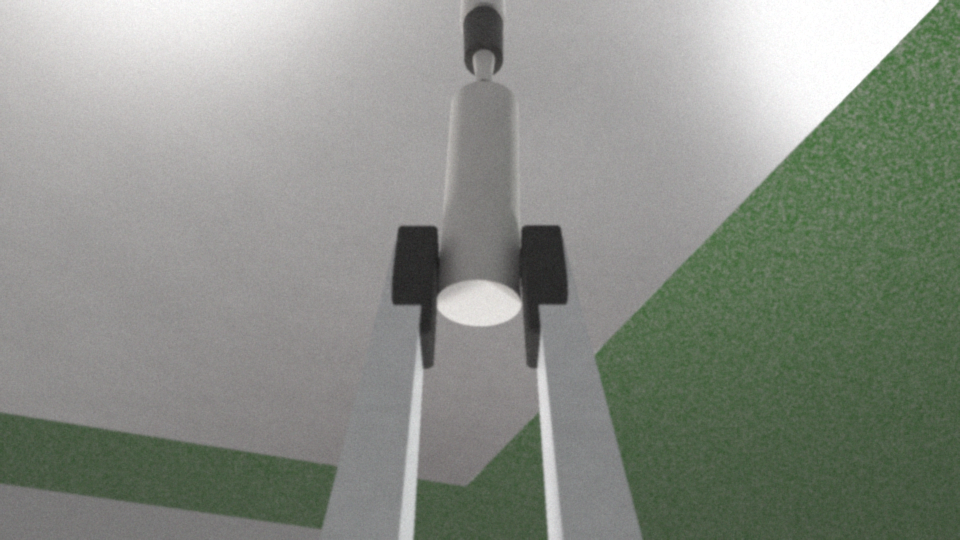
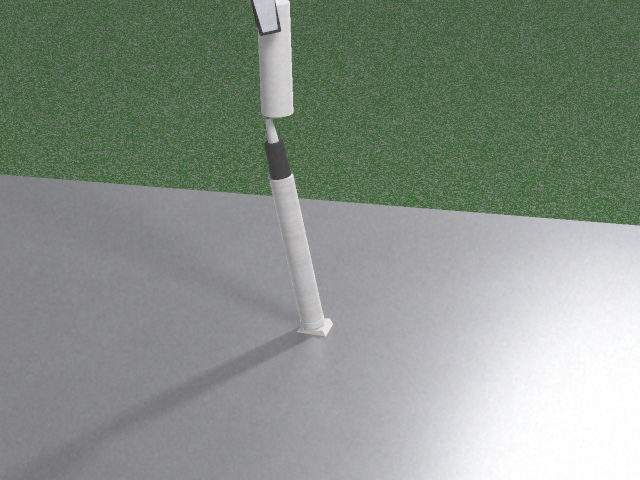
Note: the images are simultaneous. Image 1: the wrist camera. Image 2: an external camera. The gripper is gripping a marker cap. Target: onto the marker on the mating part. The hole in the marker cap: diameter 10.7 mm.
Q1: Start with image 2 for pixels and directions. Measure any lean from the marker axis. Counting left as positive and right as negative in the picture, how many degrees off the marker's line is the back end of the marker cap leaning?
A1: -10°

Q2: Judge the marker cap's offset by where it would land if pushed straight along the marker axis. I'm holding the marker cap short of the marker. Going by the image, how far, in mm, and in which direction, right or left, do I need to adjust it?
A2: 4.4 mm, left
